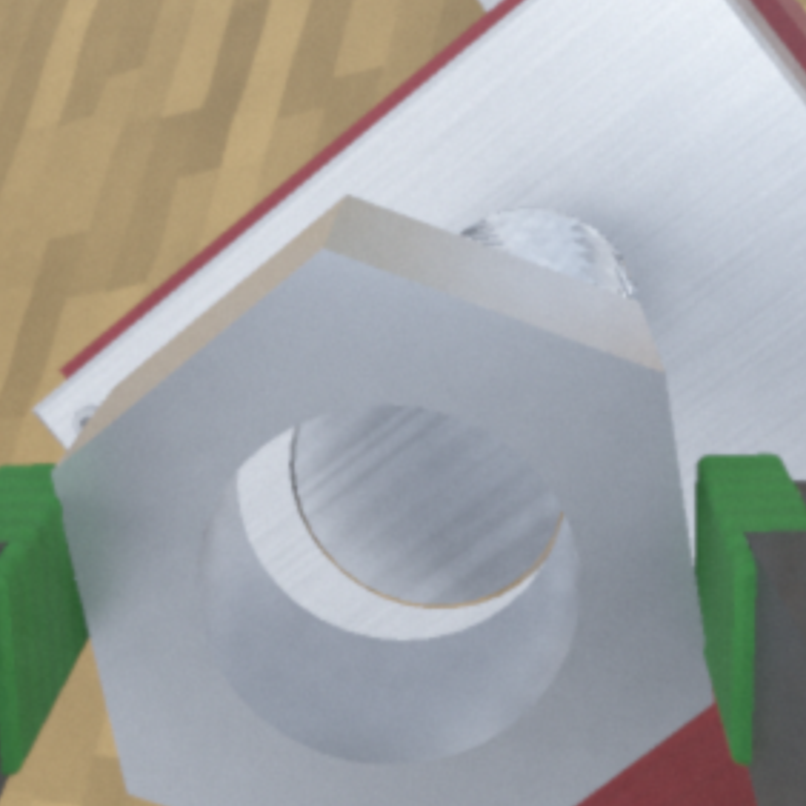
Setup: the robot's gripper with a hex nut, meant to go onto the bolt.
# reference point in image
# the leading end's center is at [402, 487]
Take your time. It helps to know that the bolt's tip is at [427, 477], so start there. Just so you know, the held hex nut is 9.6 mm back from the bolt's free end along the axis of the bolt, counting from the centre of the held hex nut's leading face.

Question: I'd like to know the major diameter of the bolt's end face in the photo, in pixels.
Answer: 274 px
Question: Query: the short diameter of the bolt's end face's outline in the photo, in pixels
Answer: 253 px
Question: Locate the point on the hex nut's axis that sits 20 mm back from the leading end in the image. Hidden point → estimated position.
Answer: [388, 587]
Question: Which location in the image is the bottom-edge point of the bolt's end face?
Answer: [429, 604]
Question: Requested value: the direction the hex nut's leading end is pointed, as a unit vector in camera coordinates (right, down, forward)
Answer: [-0.01, -0.25, 0.97]
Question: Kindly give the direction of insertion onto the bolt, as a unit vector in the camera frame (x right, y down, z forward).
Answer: [0.17, -0.26, 0.95]
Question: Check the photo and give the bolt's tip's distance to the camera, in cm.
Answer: 14.7 cm
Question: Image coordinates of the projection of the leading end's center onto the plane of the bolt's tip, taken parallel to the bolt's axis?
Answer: [429, 447]
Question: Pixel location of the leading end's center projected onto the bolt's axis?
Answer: [401, 518]
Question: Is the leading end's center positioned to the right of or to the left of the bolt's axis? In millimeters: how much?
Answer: 0 mm
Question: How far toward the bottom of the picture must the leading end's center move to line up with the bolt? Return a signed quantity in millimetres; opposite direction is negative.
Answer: 2
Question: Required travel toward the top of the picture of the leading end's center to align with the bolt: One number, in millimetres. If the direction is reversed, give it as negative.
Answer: -2
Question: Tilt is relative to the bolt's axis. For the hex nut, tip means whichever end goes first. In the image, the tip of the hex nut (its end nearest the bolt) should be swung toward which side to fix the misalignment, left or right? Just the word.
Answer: right
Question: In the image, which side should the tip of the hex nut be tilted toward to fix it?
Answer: Right
